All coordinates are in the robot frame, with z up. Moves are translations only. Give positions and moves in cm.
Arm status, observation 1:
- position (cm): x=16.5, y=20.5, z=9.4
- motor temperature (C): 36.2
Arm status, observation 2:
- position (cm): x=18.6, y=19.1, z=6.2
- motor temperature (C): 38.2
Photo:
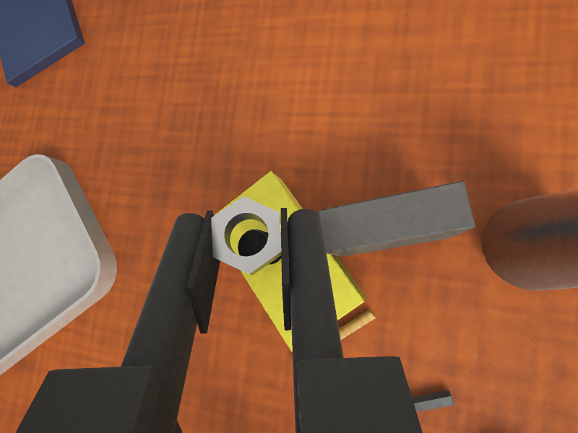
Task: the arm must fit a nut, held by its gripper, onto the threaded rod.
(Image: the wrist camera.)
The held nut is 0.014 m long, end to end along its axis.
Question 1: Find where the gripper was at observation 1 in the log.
x=16.5, y=20.5, z=9.4
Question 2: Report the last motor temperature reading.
38.2 C
